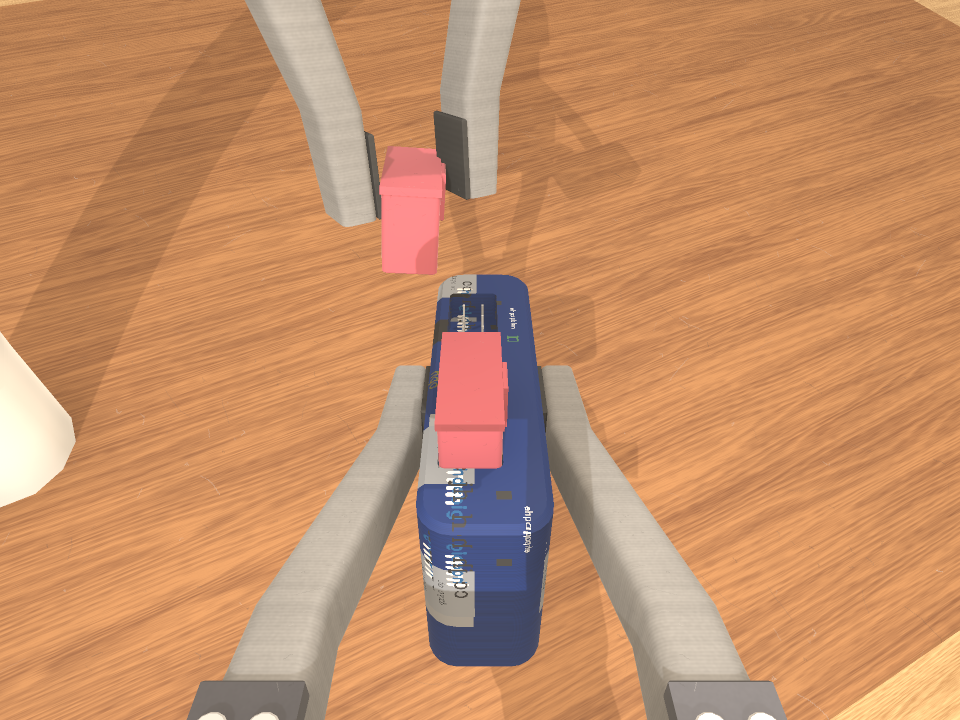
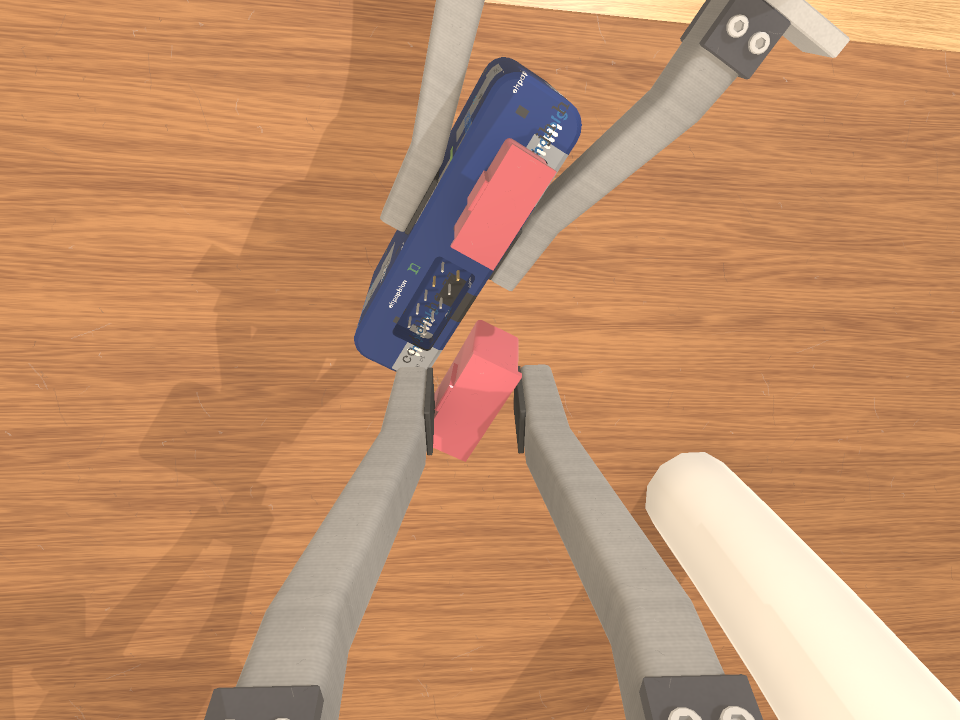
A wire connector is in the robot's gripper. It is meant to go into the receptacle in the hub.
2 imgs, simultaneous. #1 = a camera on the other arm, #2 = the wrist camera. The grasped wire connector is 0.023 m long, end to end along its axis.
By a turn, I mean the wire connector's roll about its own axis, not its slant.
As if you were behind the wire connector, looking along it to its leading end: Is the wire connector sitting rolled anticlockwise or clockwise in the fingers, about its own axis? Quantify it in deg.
clockwise, 28 degrees
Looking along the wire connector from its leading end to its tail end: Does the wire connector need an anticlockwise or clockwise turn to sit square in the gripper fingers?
clockwise
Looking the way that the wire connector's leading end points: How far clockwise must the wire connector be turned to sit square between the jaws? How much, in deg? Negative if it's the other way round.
-28
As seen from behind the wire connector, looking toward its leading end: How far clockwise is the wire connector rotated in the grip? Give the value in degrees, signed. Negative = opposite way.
28
